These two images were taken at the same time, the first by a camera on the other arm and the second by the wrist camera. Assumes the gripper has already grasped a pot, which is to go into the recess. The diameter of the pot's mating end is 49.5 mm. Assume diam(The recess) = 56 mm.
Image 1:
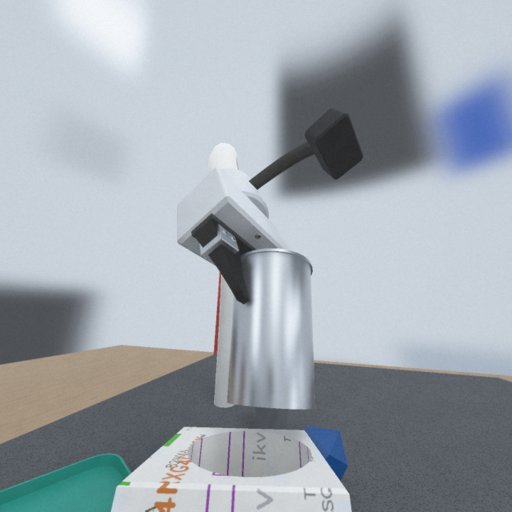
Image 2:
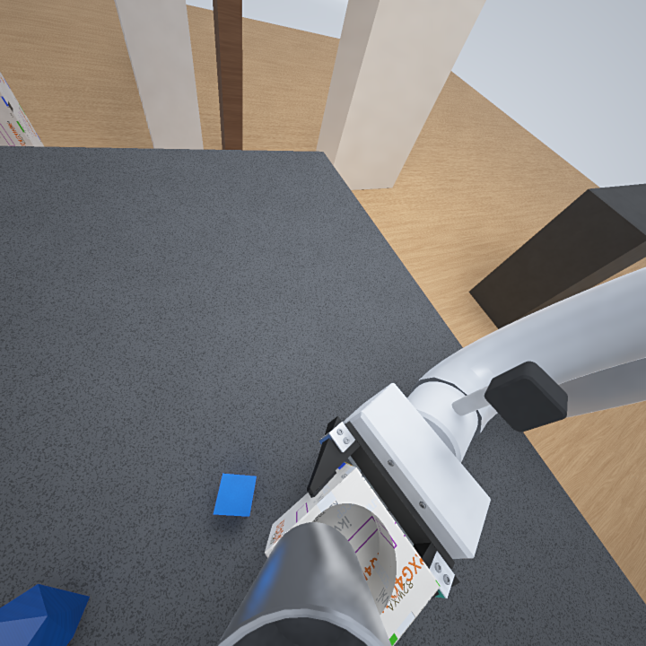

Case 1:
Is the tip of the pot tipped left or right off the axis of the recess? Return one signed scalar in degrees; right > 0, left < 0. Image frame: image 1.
-1.7
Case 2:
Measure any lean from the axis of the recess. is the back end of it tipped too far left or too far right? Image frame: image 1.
right
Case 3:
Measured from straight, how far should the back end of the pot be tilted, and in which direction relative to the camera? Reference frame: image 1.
5.4°, toward the camera
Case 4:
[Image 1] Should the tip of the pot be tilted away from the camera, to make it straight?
Yes
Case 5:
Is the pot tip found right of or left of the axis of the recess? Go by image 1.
Right
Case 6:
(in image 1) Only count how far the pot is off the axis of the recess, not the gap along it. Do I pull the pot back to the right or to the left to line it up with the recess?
left
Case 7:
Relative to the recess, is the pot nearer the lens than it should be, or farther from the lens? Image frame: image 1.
Farther
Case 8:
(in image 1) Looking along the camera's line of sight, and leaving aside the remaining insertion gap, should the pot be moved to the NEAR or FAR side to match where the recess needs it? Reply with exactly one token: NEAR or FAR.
NEAR
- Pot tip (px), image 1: (270, 404)
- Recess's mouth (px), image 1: (249, 448)
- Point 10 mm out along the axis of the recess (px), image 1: (250, 421)
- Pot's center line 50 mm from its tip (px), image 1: (271, 317)
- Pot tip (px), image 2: (312, 581)
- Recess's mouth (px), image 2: (347, 562)
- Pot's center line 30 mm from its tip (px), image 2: (309, 621)
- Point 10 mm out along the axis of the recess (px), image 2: (351, 570)
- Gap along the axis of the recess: 14.4 mm
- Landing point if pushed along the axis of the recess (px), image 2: (311, 568)
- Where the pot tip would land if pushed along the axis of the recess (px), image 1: (270, 437)
